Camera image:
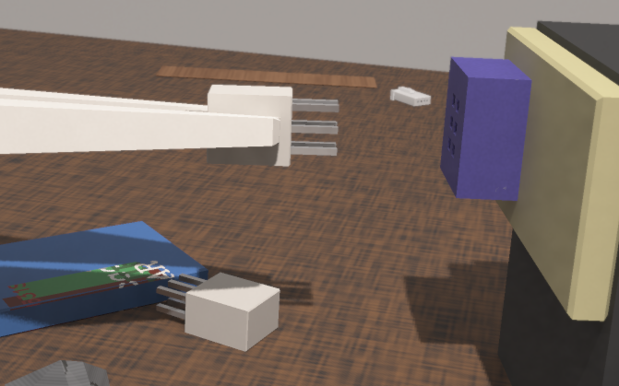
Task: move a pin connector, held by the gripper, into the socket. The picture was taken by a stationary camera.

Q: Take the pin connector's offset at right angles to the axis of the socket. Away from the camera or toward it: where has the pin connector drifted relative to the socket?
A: Away from it
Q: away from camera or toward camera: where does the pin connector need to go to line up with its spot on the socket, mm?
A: toward camera, 9 mm
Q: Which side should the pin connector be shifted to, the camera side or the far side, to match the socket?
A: The camera side, 9 mm.
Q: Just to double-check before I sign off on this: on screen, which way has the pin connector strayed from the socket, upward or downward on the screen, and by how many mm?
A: Downward, 2 mm
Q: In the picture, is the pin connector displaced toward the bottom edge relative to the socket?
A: Yes
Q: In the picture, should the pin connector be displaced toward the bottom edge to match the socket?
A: No
